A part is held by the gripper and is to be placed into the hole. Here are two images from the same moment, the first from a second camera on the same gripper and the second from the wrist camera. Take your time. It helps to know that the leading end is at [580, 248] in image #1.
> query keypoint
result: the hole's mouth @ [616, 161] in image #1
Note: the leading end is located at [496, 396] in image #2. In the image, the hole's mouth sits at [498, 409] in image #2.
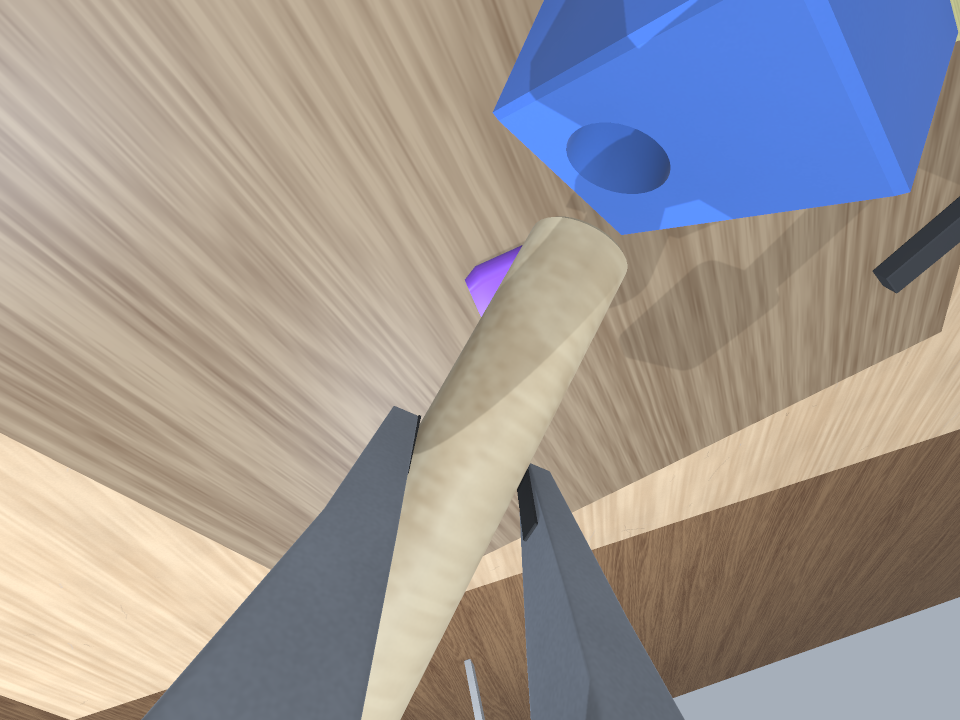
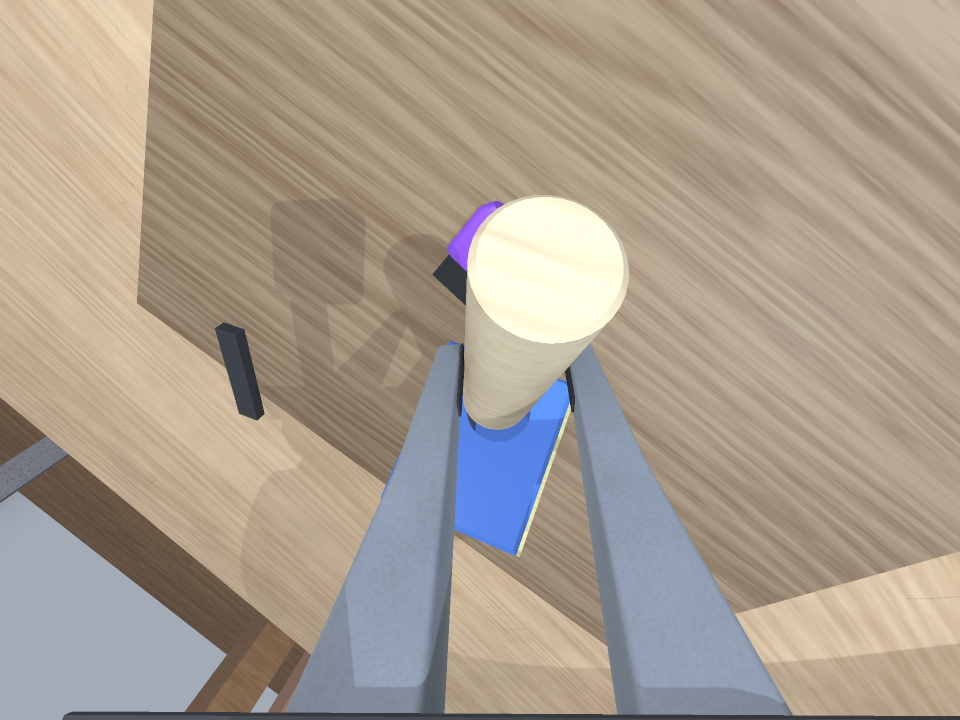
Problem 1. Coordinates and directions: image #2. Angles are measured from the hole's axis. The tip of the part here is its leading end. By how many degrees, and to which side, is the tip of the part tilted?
7° to the left
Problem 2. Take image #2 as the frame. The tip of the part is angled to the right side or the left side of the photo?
It is angled to the left side.
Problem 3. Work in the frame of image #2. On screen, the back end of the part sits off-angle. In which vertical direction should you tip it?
Up
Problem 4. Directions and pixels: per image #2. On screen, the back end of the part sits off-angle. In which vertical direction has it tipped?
Down
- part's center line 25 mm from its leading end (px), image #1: [536, 328]
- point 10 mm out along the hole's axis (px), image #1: [603, 193]
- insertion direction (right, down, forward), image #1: [0.39, -0.91, 0.14]
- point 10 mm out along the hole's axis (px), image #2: [497, 404]
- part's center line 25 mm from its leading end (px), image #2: [502, 382]
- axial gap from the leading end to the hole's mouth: 27 mm
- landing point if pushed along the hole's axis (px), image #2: [499, 411]
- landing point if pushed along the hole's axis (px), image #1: [616, 159]
